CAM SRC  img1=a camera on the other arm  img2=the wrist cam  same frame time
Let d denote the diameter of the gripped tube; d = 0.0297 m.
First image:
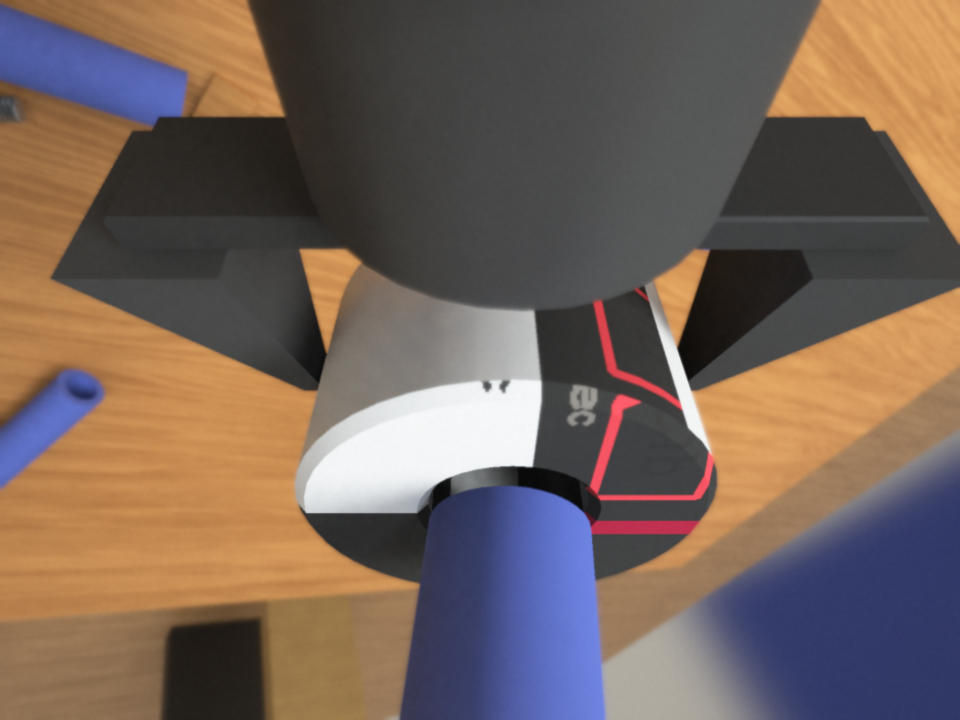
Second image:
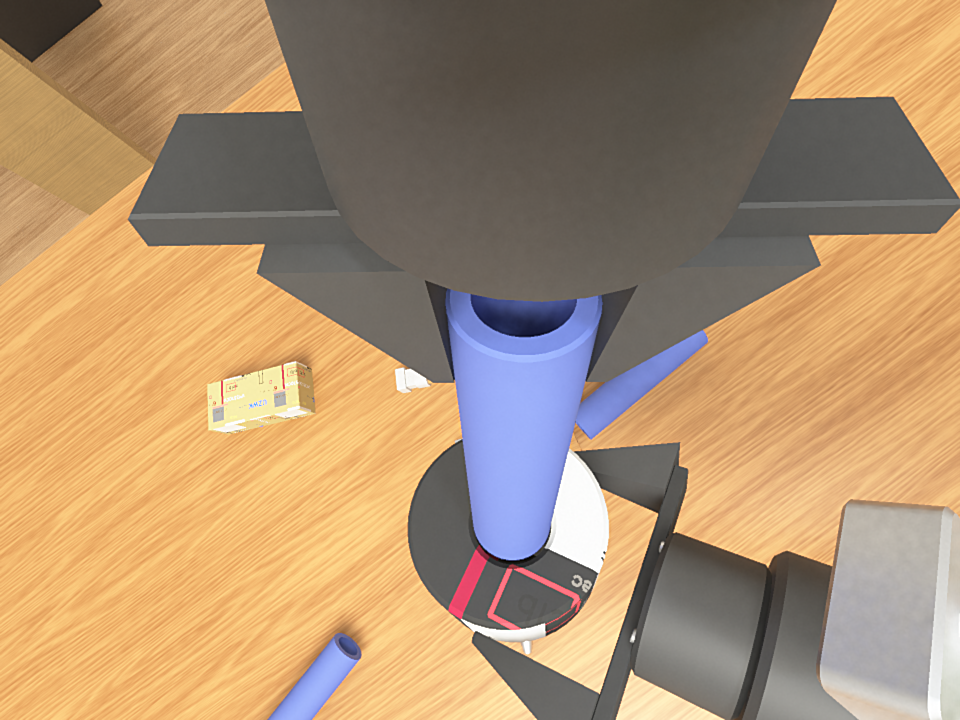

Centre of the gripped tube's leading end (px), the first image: [509, 530]
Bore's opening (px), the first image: [508, 514]
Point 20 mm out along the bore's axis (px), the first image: [513, 627]
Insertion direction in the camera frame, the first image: [0.00, -0.74, 0.67]
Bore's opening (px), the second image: [512, 522]
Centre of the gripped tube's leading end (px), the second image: [511, 520]
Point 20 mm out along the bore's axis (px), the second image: [508, 507]
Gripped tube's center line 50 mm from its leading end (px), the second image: [514, 467]
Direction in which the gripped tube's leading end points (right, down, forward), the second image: [0.03, 0.57, 0.82]
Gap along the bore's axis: 3.2 mm
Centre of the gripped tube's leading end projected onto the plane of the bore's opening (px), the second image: [512, 522]
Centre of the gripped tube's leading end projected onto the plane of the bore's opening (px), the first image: [508, 514]
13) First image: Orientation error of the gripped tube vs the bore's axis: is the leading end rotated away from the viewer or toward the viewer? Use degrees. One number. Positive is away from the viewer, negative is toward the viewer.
3
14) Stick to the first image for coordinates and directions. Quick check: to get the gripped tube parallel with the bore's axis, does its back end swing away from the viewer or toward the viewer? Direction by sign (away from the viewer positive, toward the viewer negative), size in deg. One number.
3
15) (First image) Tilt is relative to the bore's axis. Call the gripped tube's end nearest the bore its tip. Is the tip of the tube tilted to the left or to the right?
The tip is tilted to the right.
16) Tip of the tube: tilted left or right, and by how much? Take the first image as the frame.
Right by 4°
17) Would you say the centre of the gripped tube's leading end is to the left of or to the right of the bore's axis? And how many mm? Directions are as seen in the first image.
0.0 mm
